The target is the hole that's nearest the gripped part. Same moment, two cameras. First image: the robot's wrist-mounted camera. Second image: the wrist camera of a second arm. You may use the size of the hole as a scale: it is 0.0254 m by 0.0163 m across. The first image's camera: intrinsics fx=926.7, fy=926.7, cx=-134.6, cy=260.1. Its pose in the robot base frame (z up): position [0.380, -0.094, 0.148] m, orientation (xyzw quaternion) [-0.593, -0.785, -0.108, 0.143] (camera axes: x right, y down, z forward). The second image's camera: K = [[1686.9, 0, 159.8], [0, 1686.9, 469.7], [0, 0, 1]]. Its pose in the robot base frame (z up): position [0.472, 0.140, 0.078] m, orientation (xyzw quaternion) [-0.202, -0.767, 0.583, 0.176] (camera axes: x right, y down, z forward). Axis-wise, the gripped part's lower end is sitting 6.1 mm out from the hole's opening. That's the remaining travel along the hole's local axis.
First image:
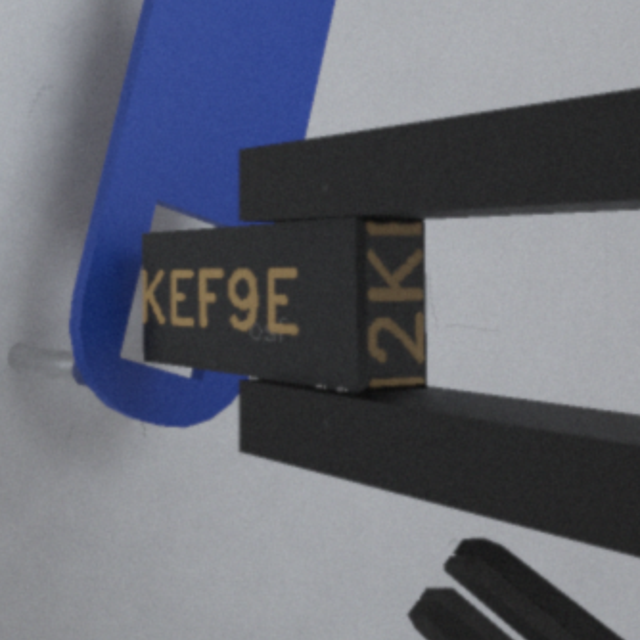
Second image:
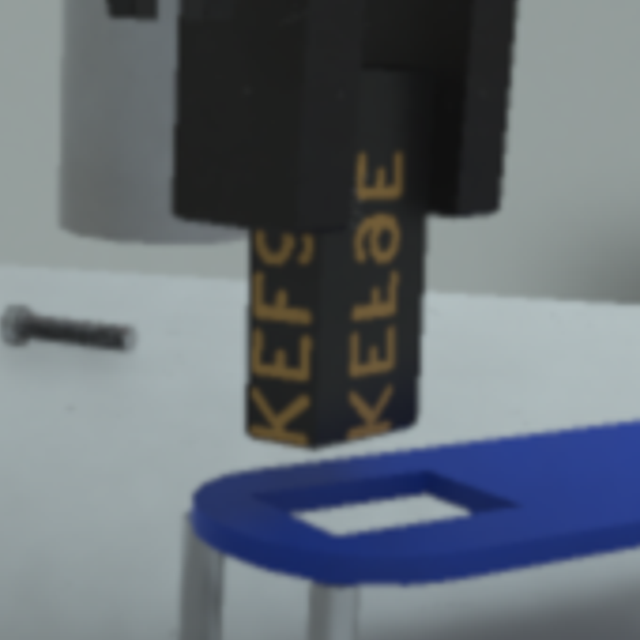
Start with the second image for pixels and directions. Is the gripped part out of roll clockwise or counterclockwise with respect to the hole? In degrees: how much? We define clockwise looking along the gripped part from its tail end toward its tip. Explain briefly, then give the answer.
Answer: Across its tip, its midline runs from (303, 429) to (363, 439)
Matched to the hole, that would run from (310, 428) to (355, 441)
So it's rolled about 16° counterclockwise
So: 16° counterclockwise
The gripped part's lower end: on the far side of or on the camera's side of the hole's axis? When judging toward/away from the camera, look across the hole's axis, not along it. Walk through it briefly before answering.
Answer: The second image: tip at (332, 434), hole at (385, 500)
The first image: tip at (167, 296), hole at (180, 291)
Let g be the gap along the axis, d the offset away from the second image's camera, and s the offset to the right in the second image
s ≈ -6.2 mm
In the second image it looks 6.9 mm out along the axis: 0.96 g + 0.27 d = 6.9
In the first image it looks 0.9 mm across the axis (down is positive): -0.78 d - 0.62 s = 0.9
Solving: g = 6.1 mm, d = 3.8 mm
So: Far side
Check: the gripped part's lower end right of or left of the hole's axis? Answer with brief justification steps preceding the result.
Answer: Tip at (332, 434), hole at (385, 500)
Gap along the axis ≈ 6.1 mm
Pushed straight in, it lands at (329, 487)
Its miss has a component of 56.6 px left
Scale that way ≈ 9.11 px/mm
Offset = 56.6 / 9.11 = 6.2 mm
So: Left
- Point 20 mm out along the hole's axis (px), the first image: (277, 295)
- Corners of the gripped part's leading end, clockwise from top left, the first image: (143, 237), (190, 238), (192, 354), (144, 356)
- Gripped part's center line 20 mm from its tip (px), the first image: (264, 299)
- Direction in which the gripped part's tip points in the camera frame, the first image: [-0.31, 0.02, 0.95]
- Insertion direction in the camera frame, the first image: [-0.35, 0.00, 0.94]
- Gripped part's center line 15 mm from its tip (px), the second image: (337, 299)
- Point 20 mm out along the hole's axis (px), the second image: (398, 319)
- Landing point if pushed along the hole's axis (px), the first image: (141, 295)
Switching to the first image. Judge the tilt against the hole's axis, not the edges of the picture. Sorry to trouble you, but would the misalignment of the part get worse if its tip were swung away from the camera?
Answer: Yes
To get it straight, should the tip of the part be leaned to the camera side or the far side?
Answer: Lean it 3° to the camera side.
